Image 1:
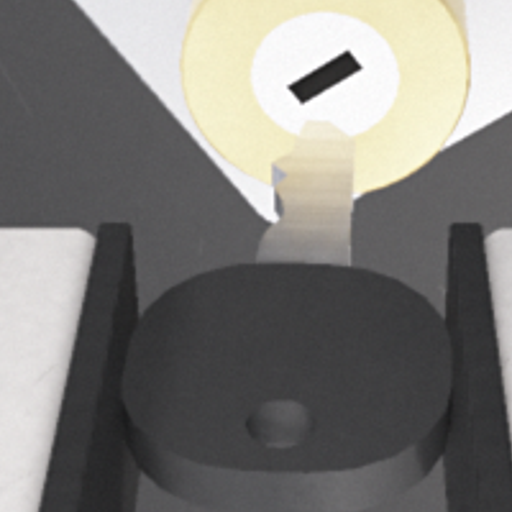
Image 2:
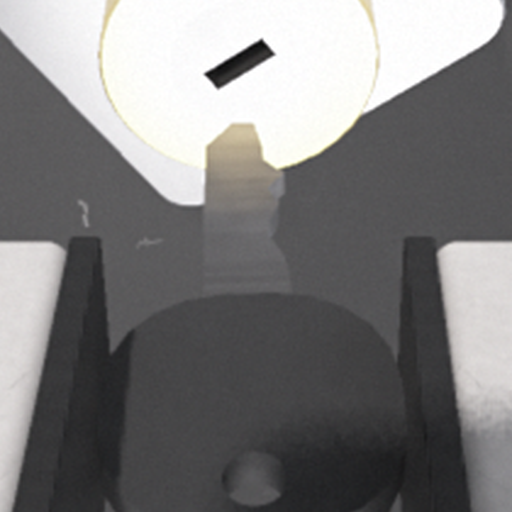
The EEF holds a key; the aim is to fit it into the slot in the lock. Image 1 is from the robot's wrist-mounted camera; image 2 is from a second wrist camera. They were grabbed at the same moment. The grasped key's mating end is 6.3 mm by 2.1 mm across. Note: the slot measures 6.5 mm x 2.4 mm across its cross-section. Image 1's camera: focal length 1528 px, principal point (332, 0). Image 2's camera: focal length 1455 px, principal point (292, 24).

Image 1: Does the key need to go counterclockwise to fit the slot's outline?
Yes

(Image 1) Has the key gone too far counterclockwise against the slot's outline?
No

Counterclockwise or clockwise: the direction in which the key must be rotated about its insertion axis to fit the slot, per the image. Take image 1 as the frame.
counterclockwise

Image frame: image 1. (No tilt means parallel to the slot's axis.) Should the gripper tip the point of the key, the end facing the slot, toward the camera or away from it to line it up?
Toward the camera

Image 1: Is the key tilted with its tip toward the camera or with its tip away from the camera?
It's tilted 2° with its tip away from the camera.
